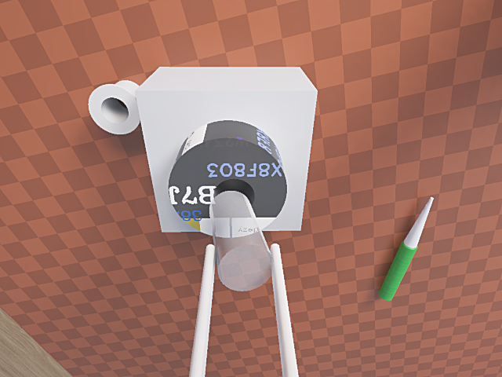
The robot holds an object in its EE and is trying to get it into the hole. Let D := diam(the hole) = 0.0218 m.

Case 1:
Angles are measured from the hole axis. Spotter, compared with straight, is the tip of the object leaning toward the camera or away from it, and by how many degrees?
Away from the camera, 9.3°
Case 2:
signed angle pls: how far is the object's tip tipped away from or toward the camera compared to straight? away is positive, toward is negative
+9.3°
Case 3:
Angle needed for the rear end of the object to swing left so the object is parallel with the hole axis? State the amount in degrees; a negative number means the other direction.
8.6
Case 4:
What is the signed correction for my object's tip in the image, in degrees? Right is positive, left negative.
8.6°
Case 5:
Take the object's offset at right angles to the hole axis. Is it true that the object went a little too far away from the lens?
Yes
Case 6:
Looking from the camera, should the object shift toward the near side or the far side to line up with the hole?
Near side
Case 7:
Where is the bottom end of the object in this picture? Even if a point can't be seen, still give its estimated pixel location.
(229, 208)
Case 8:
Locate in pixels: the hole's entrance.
(234, 196)
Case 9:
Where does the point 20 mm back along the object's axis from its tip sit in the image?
(235, 229)
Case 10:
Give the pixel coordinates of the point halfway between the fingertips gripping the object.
(242, 251)
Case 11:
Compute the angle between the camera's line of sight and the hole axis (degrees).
34.1
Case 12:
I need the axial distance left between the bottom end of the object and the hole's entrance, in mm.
8
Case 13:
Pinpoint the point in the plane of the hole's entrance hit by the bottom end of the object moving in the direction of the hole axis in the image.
(230, 199)
